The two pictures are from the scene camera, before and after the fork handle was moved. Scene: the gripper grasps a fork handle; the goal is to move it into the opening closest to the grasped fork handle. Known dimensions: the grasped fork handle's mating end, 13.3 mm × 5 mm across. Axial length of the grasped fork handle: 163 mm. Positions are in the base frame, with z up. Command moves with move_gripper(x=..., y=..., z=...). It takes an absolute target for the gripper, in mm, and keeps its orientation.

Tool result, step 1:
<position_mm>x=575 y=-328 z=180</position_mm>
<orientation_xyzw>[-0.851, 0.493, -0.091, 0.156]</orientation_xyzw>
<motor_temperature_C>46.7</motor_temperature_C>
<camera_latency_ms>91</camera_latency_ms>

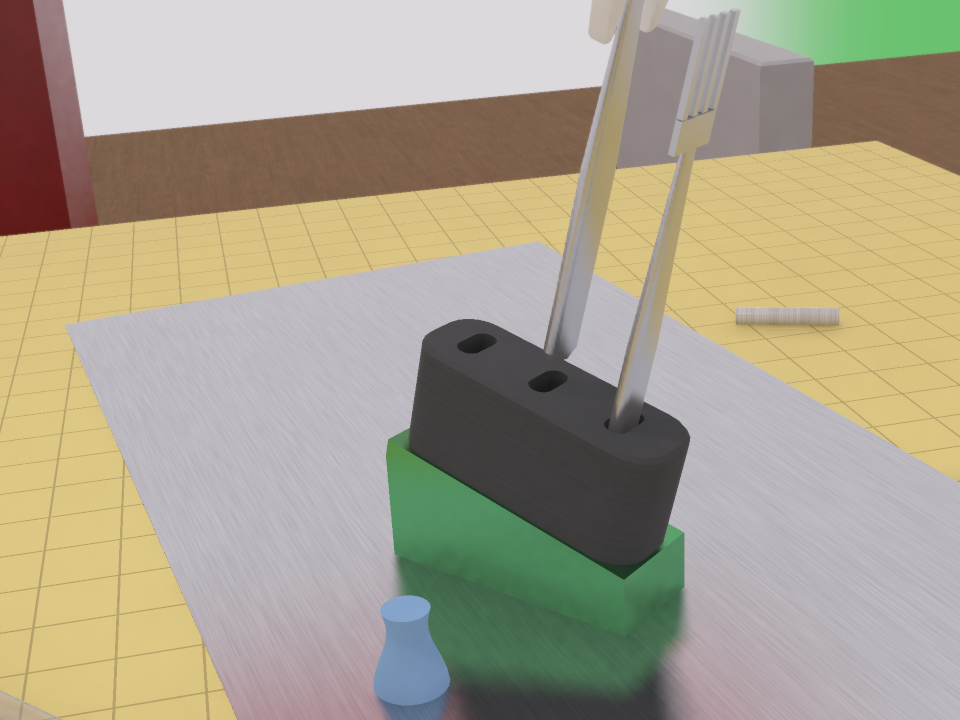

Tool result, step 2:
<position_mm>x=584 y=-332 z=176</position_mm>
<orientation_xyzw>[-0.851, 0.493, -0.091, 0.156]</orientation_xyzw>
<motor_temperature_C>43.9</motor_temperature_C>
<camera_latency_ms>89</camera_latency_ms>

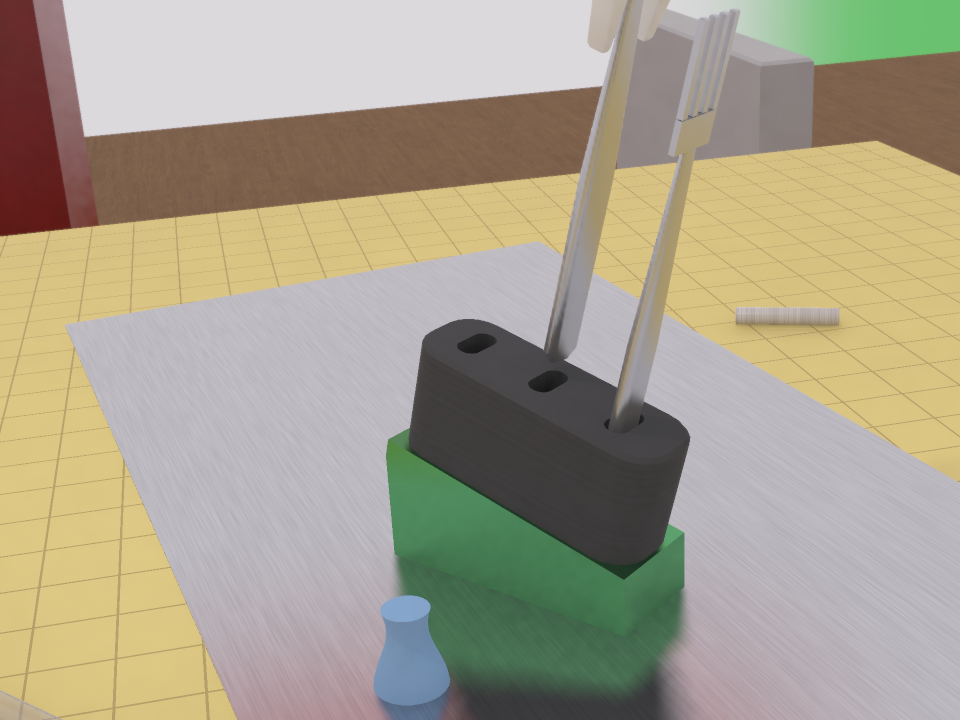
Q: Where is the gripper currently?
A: x=584 y=-332 z=176
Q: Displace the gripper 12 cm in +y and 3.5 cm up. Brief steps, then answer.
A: Now at x=584 y=-332 z=176
Move by x=0 y=120 z=35
x: 584 + 0 = 584
y: -332 + 120 = -212
z: 176 + 35 = 211
Final answer: move_gripper(x=584, y=-212, z=211)
